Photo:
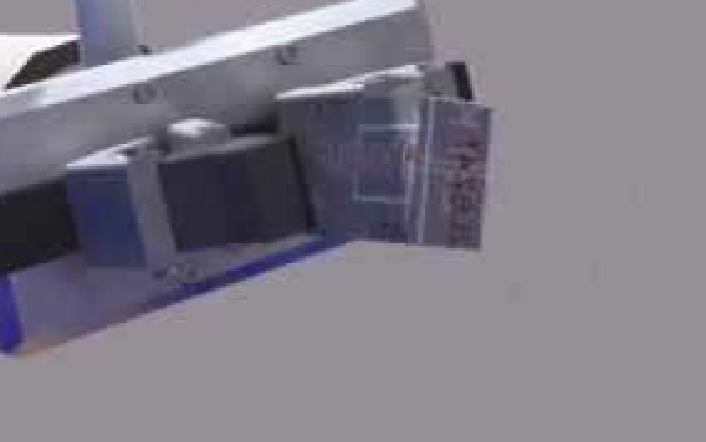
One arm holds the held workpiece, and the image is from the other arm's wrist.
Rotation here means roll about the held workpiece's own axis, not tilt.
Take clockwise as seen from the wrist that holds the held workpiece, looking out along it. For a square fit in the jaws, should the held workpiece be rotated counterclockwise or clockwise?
clockwise
